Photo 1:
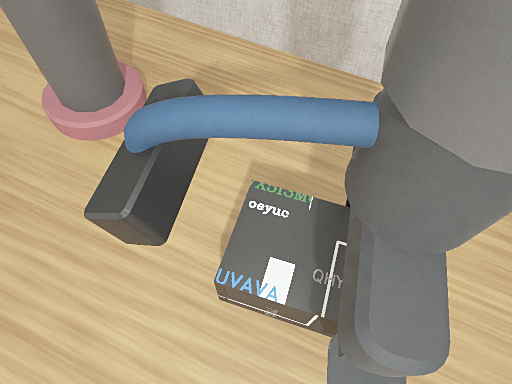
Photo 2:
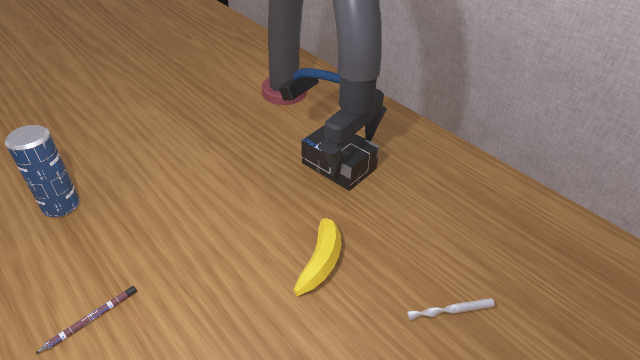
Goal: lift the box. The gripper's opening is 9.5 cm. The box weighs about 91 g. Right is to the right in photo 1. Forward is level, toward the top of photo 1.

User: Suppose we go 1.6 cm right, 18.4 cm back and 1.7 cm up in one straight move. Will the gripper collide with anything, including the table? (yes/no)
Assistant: yes
